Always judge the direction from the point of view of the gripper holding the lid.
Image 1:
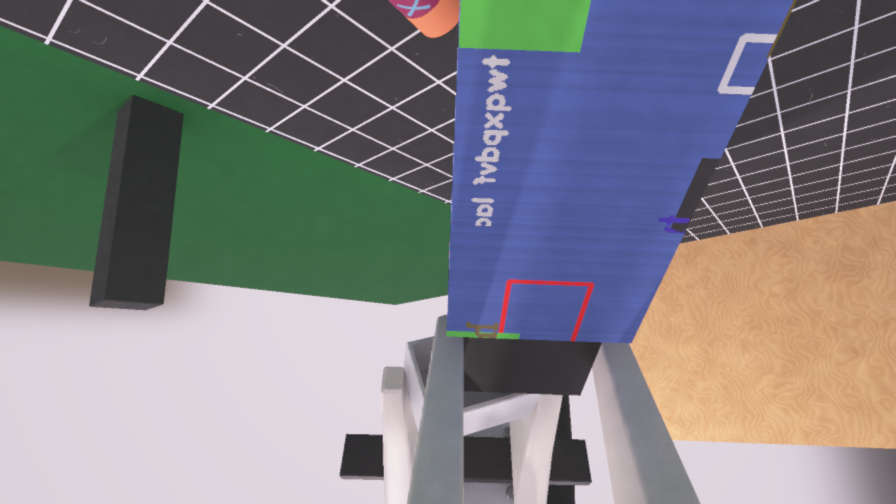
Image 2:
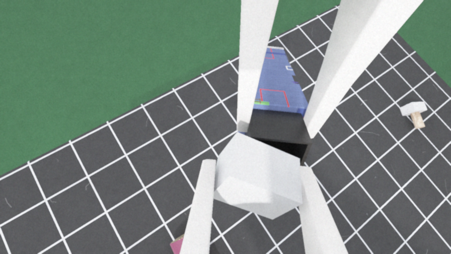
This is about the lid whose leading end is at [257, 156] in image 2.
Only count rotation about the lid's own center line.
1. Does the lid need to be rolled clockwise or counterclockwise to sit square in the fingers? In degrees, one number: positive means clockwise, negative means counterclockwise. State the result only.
-19
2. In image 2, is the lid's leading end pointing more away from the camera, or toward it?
away
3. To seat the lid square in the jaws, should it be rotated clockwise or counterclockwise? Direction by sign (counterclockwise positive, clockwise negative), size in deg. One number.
19
